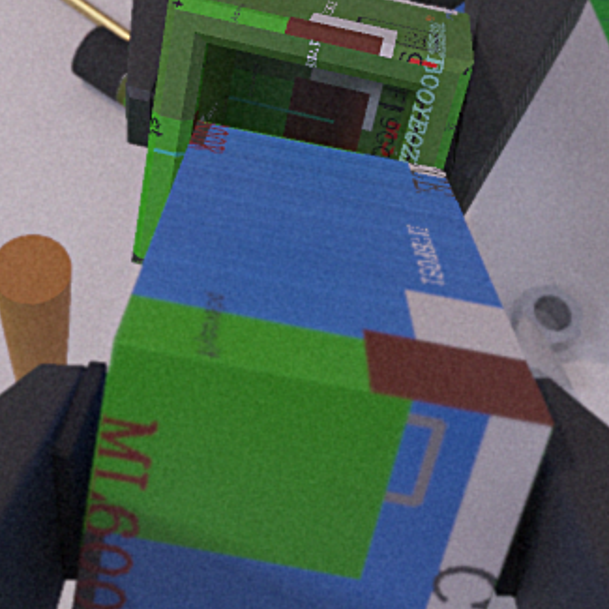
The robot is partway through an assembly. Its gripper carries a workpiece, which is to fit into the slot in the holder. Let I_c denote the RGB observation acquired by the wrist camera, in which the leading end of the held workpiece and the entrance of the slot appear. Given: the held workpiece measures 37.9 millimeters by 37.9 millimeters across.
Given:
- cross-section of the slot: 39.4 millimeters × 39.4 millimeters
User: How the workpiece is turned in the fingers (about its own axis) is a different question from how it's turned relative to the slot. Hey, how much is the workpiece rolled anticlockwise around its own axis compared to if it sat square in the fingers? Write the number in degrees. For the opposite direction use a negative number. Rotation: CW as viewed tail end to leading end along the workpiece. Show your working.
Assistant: Across its leading end, its midline runs from (178, 234) to (412, 280)
Square in the fingers, that would run from (176, 254) to (415, 260)
So it's rolled about 11° clockwise
=> -11
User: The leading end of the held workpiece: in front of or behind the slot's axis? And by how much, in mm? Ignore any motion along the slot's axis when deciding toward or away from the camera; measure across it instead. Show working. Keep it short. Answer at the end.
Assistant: Leading end at (295, 257), slot at (287, 169)
Gap along the axis ≈ 32.1 mm
Pushed straight in, it lands at (319, 184)
Its miss has a component of 2.8 px away from the viewer
Scale that way ≈ 4.92 px/mm
Offset = 2.8 / 4.92 = 0.6 mm
=> Behind, 0.6 mm
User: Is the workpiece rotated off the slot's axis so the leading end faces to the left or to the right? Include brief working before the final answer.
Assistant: Leading end at (295, 257)
50 mm back along its center line: (291, 436)
If it were straight, that would be at (232, 449)
The difference has a component of 50.4 px to the right
At about 9.03 px/mm, that's 50.4 / 9.03 = 5.6 mm
Its tail end leans asin(5.6 / 50) = 6° that way, so its leading end points to the left
=> Left
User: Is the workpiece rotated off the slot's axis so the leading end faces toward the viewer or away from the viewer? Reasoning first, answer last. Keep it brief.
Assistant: If it were straight, the workpiece would be seen about 27° from end-on
It's seen about 23° from end-on
Its tail end leans 27 - 23 = 4° toward the viewer, so its leading end points away from the viewer
=> Away
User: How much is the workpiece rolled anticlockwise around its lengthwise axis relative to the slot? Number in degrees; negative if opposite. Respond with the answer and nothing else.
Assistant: 0
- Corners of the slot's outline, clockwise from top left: (203, 45), (417, 94), (366, 284), (172, 236)
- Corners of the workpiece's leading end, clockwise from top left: (198, 120), (443, 169), (383, 381), (159, 338)
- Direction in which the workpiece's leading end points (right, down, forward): [0.05, -0.37, 0.93]
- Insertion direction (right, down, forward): [0.18, -0.40, 0.90]
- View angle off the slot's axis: 22 deg
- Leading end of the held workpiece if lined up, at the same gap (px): (258, 239)
